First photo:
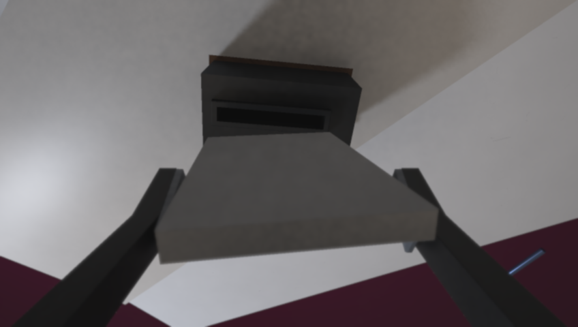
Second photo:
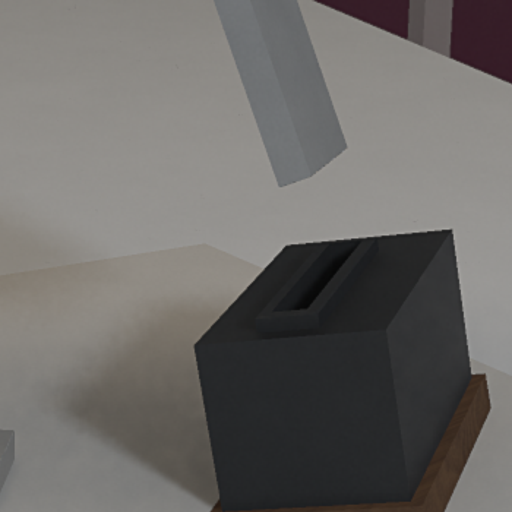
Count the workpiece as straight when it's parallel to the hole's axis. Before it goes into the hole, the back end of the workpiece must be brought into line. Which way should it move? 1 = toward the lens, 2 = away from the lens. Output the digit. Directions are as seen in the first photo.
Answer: 2

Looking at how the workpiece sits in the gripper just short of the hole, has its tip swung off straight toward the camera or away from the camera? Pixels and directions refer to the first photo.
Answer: Its tip has swung 12° away from the camera.

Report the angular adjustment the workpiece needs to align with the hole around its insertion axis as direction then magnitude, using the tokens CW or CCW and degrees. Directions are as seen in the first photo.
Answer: CW 6

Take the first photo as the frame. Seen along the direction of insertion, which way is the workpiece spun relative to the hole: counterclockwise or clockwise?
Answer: It's spun counterclockwise.

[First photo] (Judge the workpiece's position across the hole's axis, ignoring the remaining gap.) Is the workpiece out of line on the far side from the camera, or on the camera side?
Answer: On the far side from the camera, 2.7 mm.

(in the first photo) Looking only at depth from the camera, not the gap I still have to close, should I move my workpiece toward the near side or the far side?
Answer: Toward the near side.

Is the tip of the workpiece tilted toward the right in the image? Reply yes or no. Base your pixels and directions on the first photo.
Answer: no

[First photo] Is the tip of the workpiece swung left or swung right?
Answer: It's swung left.
